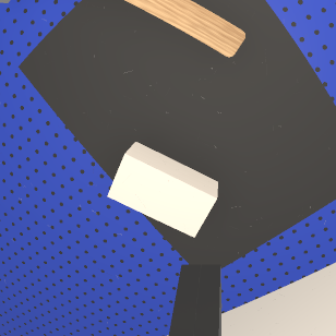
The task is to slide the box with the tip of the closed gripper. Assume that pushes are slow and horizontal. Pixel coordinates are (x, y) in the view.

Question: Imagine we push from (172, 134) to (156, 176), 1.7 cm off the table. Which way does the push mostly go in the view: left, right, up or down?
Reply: down

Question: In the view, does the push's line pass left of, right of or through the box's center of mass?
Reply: Left of it

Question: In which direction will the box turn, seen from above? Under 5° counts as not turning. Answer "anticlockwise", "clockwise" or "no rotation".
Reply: anticlockwise
